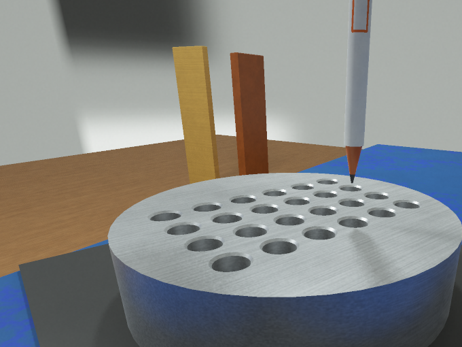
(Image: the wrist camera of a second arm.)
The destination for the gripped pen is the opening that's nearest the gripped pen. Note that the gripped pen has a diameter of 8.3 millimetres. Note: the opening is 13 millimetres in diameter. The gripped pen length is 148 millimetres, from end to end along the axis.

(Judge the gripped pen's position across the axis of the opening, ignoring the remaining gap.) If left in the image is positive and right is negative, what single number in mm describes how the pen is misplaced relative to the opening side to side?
+1 mm

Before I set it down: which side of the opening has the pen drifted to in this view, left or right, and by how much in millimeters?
Left, 1 millimeter

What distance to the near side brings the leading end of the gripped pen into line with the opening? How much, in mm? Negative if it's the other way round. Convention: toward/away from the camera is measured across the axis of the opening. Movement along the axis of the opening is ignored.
0

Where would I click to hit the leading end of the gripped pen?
(352, 183)

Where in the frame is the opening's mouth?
(353, 221)

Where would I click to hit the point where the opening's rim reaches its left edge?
(339, 220)

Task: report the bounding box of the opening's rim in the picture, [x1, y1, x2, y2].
[339, 216, 368, 226]

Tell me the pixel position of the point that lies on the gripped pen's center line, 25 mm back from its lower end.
(354, 122)

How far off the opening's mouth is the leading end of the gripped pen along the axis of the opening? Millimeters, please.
18 mm

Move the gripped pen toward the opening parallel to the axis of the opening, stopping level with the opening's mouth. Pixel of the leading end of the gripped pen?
(350, 221)

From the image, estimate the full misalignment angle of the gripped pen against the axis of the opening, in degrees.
0°
